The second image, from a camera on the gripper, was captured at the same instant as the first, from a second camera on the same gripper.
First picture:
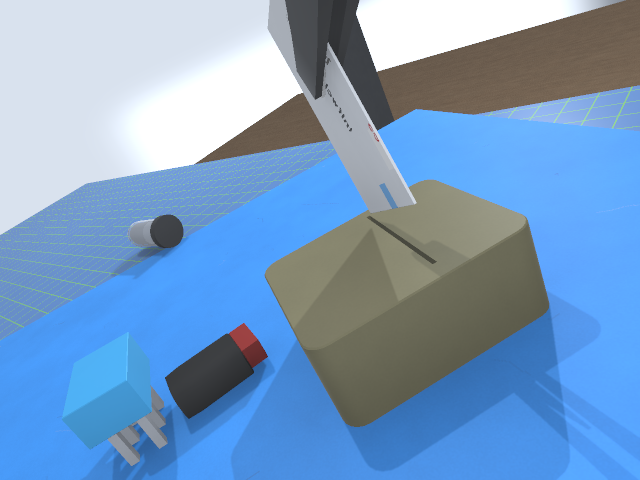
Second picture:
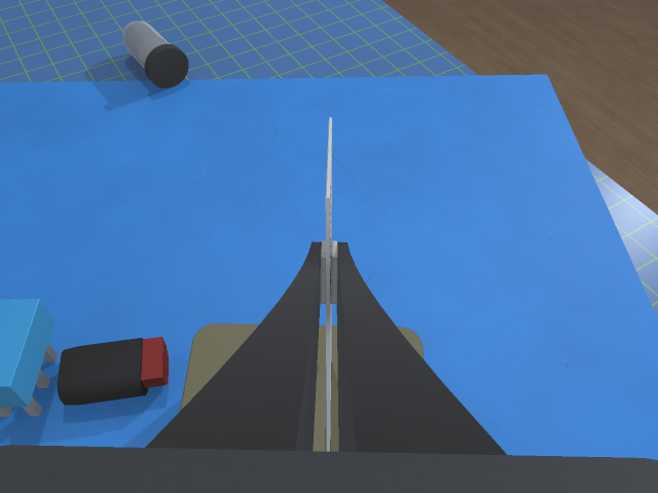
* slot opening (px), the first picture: (396, 236)
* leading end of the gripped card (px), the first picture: (390, 209)
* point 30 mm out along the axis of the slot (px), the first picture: (368, 167)
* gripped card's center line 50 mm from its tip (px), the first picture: (321, 85)
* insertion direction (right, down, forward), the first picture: [0.40, 0.82, 0.41]
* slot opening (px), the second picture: (328, 410)
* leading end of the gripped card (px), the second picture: (329, 405)
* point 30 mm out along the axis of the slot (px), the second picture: (329, 369)
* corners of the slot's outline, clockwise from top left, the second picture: (327, 341), (331, 341), (329, 491), (324, 491)
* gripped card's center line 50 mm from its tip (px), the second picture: (329, 273)
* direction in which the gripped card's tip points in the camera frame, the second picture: [0.00, 0.87, 0.50]
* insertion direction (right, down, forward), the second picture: [0.00, 0.63, 0.78]
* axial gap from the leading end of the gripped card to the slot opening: 13.5 mm
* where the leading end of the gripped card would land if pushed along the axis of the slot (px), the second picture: (328, 422)
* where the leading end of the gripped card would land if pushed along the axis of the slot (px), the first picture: (402, 239)

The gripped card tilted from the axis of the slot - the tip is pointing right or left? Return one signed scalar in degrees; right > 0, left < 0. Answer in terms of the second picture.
1.1

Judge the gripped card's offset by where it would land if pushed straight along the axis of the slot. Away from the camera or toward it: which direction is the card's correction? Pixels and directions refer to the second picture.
Away from the camera.

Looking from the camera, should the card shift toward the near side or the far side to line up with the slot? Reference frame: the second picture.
Far side

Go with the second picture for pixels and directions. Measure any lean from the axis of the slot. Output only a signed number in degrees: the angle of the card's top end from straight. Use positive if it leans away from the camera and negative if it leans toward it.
21.4

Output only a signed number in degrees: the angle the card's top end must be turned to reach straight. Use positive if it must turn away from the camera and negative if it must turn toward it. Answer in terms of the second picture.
-21.4
